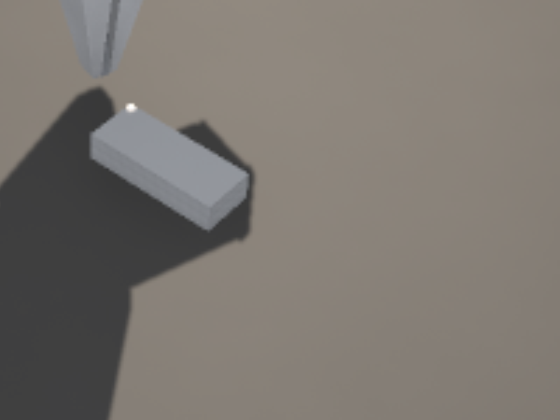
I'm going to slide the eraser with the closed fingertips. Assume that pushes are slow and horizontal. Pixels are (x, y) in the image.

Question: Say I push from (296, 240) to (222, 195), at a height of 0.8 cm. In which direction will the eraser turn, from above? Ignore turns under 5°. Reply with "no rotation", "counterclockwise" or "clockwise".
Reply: no rotation
